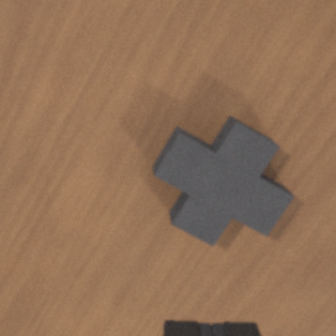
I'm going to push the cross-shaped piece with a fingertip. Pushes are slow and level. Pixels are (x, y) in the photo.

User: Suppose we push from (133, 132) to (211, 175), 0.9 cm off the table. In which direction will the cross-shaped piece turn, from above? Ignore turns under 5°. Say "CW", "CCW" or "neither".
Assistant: neither
